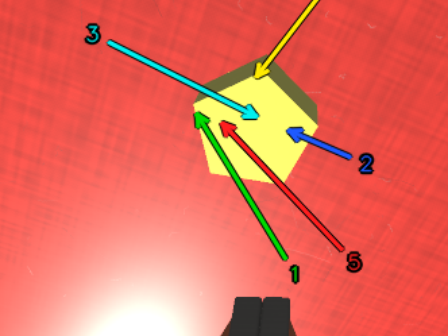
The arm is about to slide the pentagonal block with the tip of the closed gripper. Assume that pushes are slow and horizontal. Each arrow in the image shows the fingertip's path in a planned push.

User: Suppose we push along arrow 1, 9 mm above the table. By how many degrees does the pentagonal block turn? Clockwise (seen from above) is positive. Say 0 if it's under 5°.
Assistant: 37

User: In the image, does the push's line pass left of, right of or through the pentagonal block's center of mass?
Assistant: Left of it

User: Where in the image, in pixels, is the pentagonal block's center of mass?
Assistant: (255, 122)

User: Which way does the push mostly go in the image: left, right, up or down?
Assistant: up
